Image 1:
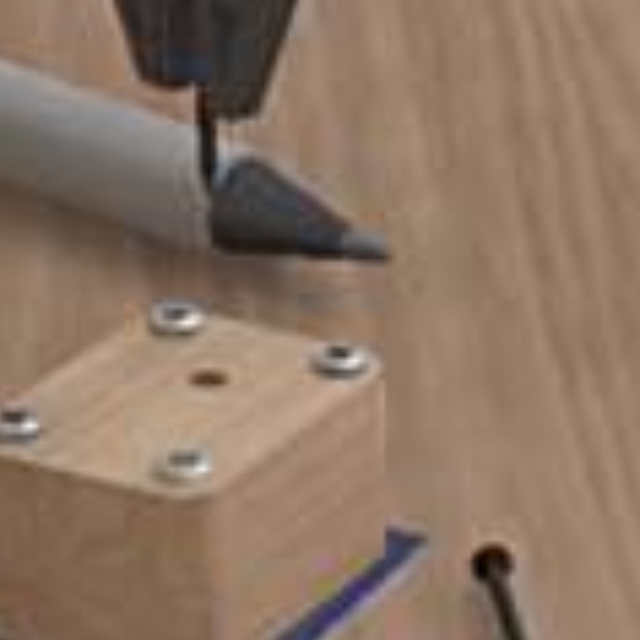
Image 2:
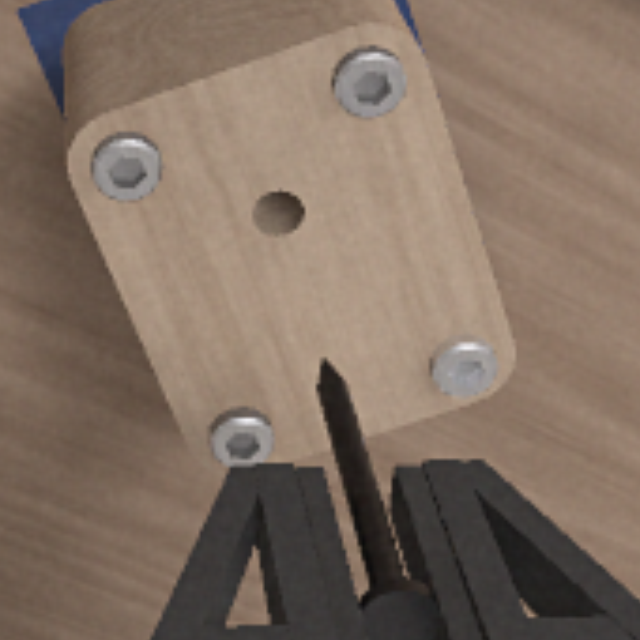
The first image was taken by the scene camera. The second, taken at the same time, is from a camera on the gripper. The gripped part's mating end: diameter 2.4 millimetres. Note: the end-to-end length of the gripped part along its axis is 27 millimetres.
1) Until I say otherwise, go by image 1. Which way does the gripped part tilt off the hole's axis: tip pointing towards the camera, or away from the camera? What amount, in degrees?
0°

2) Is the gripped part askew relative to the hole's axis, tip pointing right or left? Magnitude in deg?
0°
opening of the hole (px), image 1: (206, 379)
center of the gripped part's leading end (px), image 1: (208, 197)
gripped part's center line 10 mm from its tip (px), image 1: (206, 121)
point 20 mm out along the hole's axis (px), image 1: (202, 230)
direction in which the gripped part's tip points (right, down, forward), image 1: [-0.08, 0.91, 0.40]
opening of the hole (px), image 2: (278, 213)
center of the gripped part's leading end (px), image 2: (323, 359)
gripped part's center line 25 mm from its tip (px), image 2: (392, 597)
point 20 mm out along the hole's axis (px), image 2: (314, 340)
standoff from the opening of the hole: 24.0 mm
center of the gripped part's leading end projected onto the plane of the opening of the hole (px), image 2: (278, 204)
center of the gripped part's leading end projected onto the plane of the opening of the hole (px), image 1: (213, 377)
